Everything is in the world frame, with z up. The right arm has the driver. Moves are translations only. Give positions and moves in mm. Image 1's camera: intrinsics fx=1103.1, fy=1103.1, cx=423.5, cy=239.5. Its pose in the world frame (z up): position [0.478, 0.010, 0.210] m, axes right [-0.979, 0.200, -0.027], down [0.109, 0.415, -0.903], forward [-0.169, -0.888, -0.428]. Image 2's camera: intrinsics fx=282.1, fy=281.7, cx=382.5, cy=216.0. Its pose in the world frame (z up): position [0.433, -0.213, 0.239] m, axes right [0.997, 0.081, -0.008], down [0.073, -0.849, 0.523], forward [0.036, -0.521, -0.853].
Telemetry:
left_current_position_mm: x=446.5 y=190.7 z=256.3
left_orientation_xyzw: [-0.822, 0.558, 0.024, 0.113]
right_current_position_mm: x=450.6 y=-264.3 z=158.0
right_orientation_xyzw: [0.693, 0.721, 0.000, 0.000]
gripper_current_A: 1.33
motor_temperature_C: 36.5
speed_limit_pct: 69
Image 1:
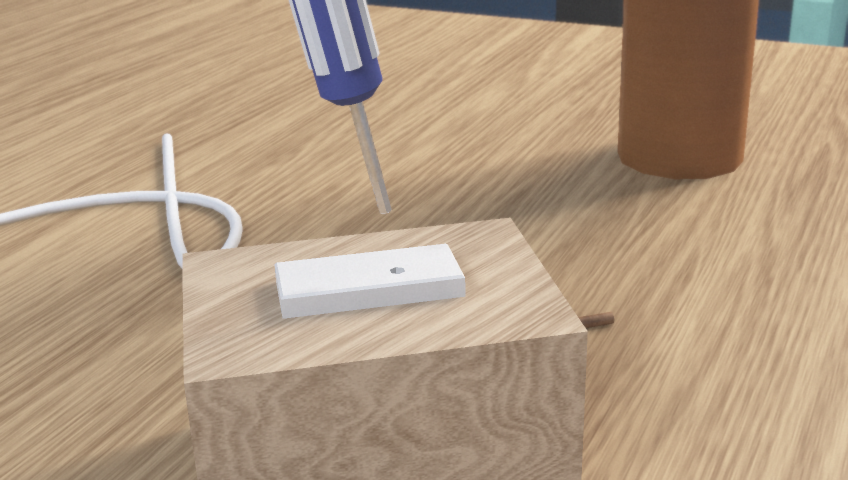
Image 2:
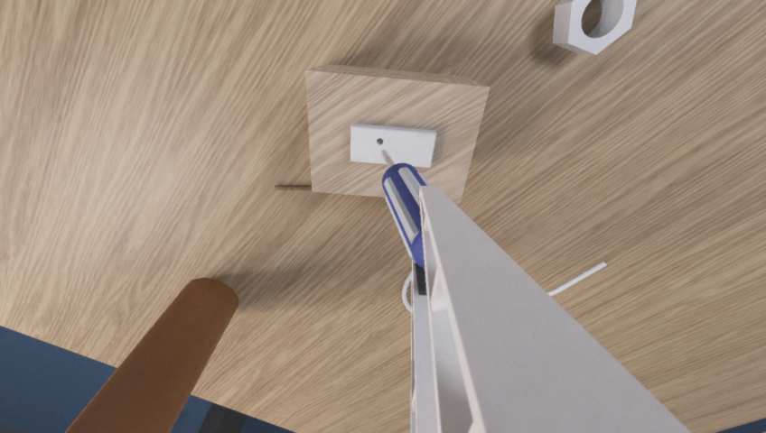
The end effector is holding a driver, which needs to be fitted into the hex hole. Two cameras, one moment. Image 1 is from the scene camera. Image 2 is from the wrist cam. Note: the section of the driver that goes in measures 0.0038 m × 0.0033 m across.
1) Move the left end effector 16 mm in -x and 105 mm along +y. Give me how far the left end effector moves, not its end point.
x=-16.0 y=105.0 z=0.0

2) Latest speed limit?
69%
